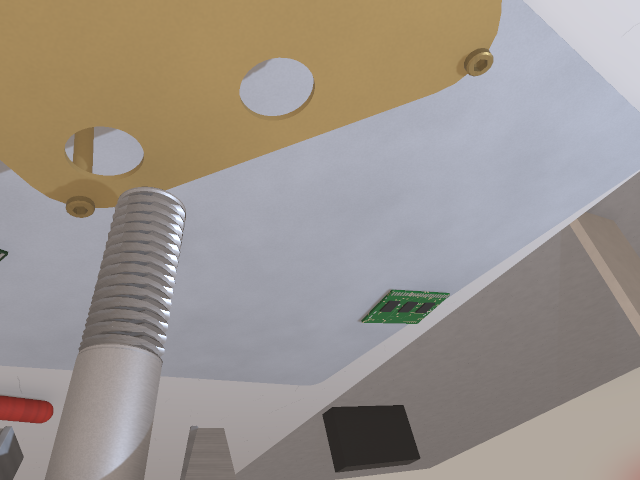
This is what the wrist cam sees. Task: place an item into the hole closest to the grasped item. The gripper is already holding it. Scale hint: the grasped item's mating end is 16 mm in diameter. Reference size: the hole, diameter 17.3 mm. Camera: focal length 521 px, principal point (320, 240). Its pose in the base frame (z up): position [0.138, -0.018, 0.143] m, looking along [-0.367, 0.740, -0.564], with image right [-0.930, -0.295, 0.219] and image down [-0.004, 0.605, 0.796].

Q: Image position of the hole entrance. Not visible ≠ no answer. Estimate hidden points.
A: (105, 154)

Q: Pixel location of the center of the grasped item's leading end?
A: (152, 207)

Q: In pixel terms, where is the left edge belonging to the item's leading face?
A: (120, 202)

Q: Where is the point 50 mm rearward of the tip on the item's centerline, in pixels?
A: (106, 426)

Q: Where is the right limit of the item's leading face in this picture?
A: (184, 211)

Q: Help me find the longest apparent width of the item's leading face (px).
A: 65 px

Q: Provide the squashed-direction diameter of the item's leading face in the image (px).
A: 37 px

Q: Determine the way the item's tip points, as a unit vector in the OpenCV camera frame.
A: [-0.02, -0.82, 0.58]

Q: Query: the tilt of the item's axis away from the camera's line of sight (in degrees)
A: 53°

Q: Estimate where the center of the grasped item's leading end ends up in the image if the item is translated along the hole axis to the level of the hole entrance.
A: (150, 168)

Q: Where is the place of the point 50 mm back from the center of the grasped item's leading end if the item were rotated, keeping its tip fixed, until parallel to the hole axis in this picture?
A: (163, 419)

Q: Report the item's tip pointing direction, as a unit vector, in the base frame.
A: [-0.19, -0.06, -0.98]

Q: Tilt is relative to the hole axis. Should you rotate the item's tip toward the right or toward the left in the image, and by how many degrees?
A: Toward the left, 11°

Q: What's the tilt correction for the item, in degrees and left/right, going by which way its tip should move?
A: 11° left

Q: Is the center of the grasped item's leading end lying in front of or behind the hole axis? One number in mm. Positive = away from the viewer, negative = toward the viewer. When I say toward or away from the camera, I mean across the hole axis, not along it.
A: 4.0

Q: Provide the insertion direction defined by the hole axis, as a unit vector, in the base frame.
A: [0.00, 0.00, -1.00]

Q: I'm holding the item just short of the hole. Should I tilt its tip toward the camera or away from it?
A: Away from the camera.

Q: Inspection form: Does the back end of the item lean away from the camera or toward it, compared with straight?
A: The back end leans 3° away from the camera.

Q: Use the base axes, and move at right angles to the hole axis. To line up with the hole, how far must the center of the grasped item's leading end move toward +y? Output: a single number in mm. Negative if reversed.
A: -3.7

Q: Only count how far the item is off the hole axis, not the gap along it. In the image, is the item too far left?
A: No

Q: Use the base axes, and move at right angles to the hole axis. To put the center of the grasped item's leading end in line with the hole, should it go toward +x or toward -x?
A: +x

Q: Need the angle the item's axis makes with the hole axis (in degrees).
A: 11°
